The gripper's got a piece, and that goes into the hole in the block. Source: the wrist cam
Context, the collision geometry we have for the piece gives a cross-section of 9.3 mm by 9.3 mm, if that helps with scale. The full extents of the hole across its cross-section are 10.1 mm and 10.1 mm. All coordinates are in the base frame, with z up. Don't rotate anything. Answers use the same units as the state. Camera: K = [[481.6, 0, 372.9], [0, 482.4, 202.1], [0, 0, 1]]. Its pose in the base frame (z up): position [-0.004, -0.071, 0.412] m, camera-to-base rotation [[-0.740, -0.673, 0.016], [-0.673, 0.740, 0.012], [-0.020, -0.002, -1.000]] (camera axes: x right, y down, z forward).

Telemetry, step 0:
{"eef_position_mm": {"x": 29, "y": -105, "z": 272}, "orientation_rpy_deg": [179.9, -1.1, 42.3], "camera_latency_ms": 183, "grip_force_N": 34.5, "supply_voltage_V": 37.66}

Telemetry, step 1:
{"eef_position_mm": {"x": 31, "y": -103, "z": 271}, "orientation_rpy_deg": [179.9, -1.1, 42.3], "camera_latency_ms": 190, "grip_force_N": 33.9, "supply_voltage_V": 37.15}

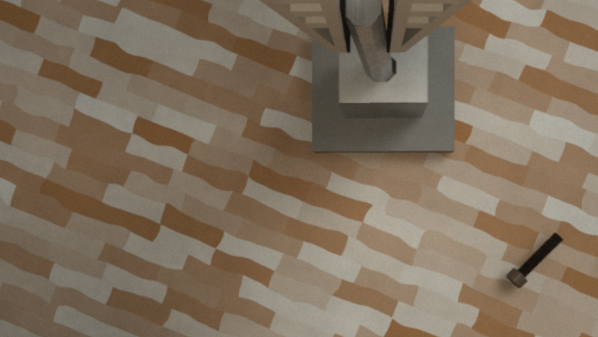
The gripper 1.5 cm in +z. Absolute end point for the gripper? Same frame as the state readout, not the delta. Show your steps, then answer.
Now at {"x": 31, "y": -103, "z": 271}
Move by {"x": 0, "y": 0, "z": 15}
x: 31 + 0 = 31
y: -103 + 0 = -103
z: 271 + 15 = 286
So: {"x": 31, "y": -103, "z": 286}
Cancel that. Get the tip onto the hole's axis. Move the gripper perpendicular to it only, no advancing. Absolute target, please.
{"x": 31, "y": -104, "z": 271}
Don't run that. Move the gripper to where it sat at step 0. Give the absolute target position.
{"x": 29, "y": -105, "z": 272}
